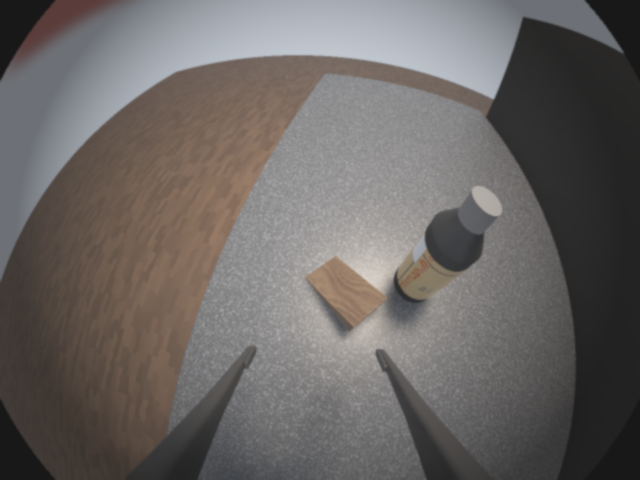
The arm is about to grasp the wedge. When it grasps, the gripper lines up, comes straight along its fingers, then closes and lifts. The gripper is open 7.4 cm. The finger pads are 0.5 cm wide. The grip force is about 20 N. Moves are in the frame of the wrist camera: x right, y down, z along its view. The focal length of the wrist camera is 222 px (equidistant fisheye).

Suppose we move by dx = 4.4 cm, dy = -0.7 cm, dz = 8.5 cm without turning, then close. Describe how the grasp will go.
It slips out as the fingers close.

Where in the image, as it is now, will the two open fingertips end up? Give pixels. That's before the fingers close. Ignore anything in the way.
(325, 303) and (398, 302)

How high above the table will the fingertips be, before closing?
3.2 cm
